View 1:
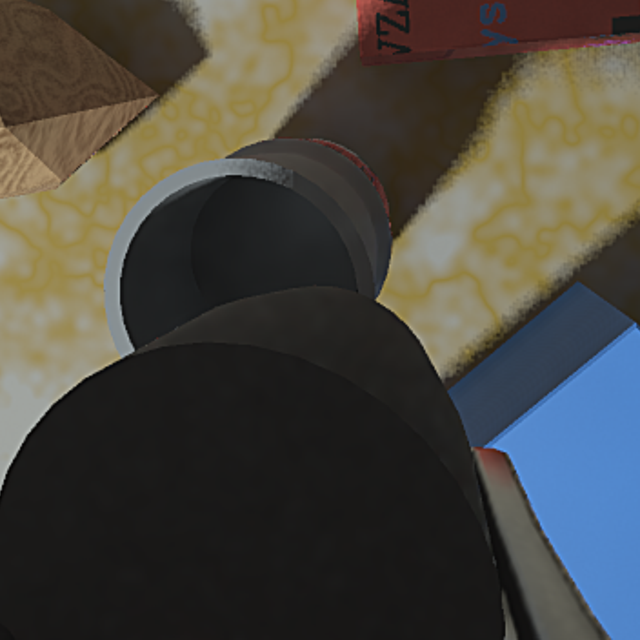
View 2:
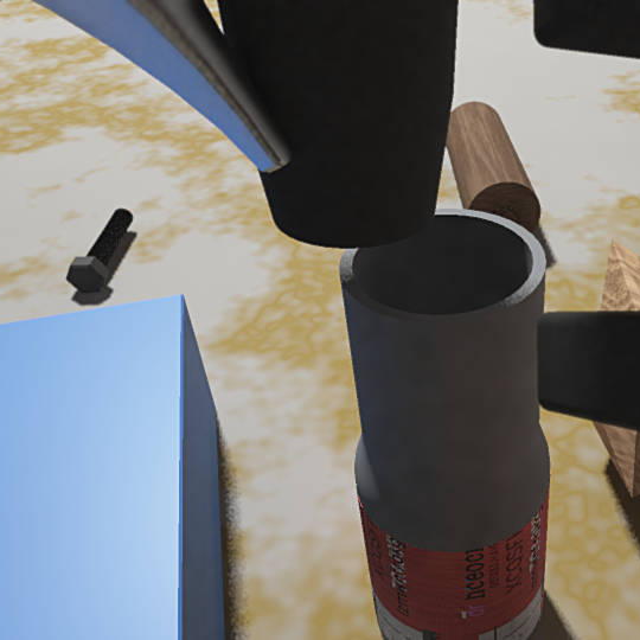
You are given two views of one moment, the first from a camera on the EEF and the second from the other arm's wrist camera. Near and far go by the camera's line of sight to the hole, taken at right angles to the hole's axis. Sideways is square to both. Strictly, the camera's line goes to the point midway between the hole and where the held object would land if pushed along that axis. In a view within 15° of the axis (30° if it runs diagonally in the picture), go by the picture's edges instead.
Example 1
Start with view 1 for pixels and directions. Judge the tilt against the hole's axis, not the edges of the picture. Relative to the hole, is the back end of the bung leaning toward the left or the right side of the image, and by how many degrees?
Toward the left side, 4 degrees
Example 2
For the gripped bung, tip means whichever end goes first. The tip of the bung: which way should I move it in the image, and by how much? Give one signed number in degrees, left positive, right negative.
4°
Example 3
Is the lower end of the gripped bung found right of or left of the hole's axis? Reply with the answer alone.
right
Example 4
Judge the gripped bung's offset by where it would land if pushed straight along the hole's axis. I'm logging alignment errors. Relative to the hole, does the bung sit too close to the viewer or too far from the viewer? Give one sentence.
It sits too far from the viewer.
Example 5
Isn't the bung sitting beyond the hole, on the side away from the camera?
Yes
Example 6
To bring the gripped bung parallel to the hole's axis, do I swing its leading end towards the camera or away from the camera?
away
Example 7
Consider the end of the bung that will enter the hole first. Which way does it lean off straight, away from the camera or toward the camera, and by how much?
Toward the camera, 2°
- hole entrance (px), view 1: (236, 296)
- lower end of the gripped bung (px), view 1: (322, 399)
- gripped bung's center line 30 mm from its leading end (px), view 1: (257, 540)
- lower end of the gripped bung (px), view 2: (354, 210)
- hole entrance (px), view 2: (442, 260)
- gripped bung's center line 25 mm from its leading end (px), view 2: (343, 46)
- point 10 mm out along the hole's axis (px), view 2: (440, 209)
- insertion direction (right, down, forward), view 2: [0.02, 0.79, 0.61]
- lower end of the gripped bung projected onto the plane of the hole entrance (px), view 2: (363, 285)
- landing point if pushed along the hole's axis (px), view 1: (331, 362)
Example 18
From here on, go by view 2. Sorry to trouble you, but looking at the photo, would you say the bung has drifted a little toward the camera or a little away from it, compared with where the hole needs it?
toward
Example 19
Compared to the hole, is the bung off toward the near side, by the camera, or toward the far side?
Toward the near side, 5.7 mm.
